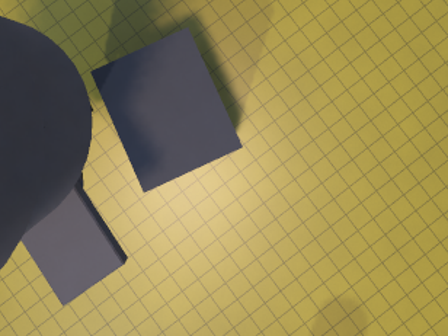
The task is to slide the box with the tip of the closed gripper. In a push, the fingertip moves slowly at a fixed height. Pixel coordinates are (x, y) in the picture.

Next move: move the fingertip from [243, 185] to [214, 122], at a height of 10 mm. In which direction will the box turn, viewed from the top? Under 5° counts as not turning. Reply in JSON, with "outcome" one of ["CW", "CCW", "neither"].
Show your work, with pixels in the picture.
In the picture, it goes mostly up.
The center of mass is at [170, 106].
The push's line passes right of the center of mass.
Pushing up, right of the center of mass, turns it counterclockwise.
Answer: {"outcome": "CCW"}
